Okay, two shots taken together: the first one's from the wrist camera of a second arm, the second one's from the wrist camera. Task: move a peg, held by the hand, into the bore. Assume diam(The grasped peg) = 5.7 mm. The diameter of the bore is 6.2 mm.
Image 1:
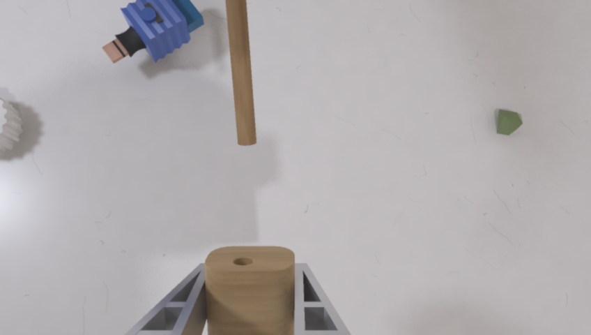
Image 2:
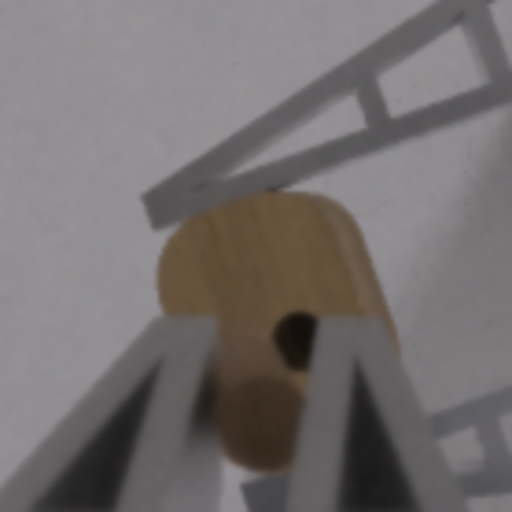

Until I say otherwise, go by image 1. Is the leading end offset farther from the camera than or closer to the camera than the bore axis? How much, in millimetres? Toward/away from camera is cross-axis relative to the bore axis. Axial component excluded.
farther, 1.3 mm
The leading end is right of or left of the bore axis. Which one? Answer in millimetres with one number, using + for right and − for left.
2.1
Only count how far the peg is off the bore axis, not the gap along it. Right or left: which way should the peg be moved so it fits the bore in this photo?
left
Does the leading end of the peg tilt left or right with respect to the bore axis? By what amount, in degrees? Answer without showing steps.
right, 3°
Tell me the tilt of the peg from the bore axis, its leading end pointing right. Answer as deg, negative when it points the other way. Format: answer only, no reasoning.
3
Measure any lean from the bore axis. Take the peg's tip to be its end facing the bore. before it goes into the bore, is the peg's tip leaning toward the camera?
no
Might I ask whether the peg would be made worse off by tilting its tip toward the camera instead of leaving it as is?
No
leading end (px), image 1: x=247, y=143
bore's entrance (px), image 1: x=243, y=260
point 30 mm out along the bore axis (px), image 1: x=241, y=167
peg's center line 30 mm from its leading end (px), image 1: x=239, y=39
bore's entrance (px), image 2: x=299, y=341
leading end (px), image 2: x=241, y=353
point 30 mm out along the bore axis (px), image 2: x=272, y=361
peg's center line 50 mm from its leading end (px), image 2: x=257, y=402
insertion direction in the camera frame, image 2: [0.02, 0.12, 0.99]
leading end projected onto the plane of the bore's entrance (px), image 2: x=279, y=329
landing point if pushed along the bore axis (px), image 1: x=249, y=258
